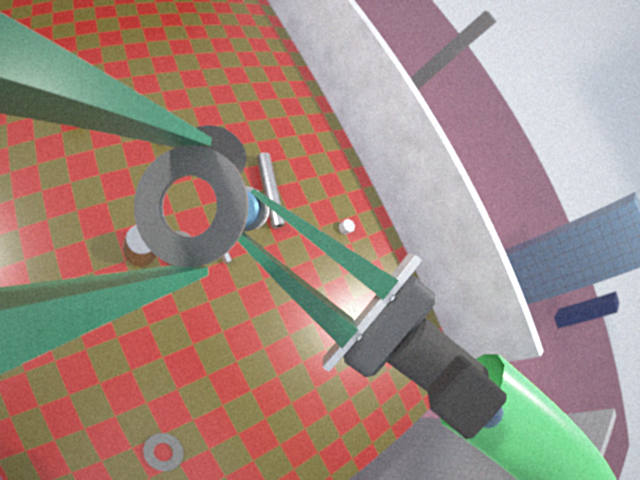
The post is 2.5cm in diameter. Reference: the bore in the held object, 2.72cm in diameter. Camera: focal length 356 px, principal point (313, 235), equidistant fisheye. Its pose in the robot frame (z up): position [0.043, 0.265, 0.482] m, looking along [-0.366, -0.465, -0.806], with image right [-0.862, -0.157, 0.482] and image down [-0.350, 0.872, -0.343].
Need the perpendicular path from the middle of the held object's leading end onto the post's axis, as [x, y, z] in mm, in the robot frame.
[-9.7, -1.9, 4.8]

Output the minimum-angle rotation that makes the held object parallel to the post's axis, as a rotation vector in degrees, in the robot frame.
[0, -3, 2]

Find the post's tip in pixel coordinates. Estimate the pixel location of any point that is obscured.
(238, 208)

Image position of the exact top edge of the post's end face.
(238, 192)

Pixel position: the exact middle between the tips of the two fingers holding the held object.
(196, 206)

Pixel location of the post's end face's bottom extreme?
(238, 224)

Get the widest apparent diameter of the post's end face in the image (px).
33 px

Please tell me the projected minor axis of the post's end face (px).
32 px

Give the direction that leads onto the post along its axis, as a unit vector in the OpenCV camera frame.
[-0.05, -0.06, 1.00]

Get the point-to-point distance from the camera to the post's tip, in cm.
22.9 cm

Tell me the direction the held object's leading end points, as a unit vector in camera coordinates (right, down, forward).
[-0.01, -0.04, 1.00]

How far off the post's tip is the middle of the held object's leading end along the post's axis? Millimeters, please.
Can't tell exactly when looking along the axis: roughly 57 to 81 mm. A look from the side would settle it.

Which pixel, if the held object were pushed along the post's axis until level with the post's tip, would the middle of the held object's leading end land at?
(222, 208)
